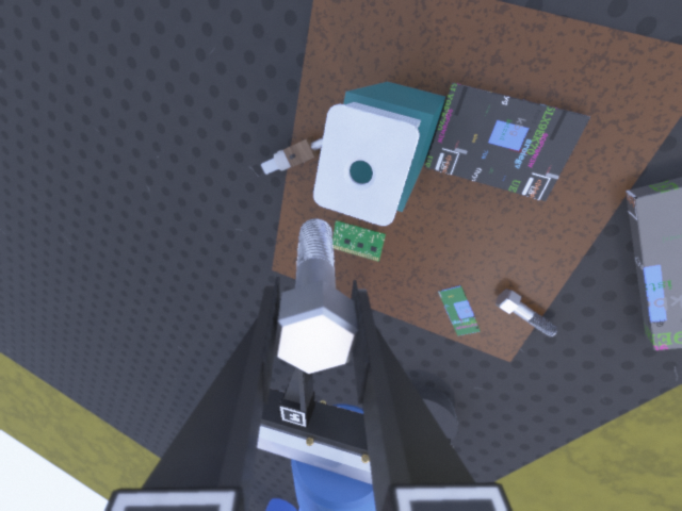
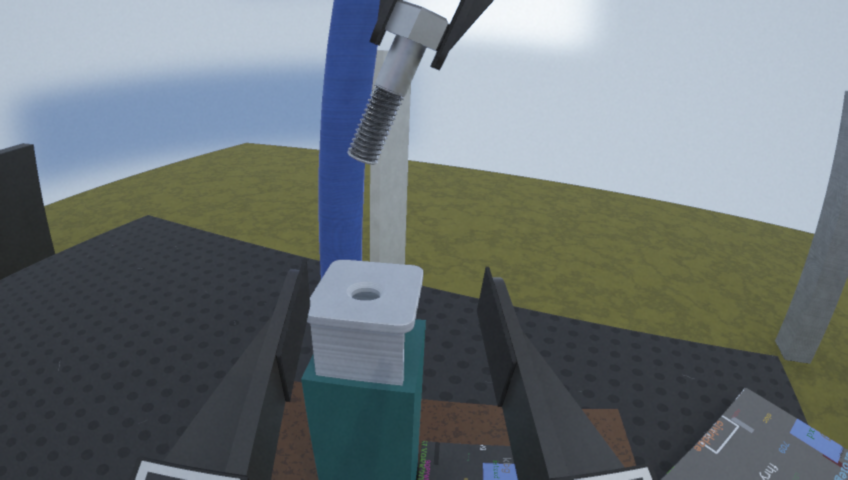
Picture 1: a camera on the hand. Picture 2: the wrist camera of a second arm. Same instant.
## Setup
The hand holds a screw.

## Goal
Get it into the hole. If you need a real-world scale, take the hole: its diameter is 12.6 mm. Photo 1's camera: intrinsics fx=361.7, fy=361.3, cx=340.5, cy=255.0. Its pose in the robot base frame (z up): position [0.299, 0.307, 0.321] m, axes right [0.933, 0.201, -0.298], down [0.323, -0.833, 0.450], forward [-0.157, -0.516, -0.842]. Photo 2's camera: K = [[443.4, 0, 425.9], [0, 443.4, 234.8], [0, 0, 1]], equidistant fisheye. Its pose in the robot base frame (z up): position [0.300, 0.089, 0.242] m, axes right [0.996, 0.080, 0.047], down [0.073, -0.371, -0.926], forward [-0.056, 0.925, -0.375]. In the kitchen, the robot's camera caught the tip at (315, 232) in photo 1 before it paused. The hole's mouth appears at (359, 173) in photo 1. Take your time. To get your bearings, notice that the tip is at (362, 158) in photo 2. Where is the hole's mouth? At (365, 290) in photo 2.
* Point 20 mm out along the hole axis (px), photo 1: (348, 185)
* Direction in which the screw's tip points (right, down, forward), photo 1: [-0.06, -0.52, 0.85]
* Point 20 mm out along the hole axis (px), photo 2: (365, 247)
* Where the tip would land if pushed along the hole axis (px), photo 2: (363, 298)
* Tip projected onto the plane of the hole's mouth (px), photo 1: (356, 186)
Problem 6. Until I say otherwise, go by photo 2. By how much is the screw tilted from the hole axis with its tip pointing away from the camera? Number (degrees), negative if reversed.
3
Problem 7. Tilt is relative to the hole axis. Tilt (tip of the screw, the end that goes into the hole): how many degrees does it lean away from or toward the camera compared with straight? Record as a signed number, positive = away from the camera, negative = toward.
3°
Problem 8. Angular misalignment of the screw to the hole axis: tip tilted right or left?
Left
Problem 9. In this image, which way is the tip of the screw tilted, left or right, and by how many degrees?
Left, 21 degrees
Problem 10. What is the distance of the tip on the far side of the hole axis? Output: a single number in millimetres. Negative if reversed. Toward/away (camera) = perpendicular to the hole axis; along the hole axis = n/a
-7
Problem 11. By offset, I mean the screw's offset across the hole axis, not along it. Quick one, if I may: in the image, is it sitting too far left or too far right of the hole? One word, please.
left
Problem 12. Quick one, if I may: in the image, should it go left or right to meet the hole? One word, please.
right
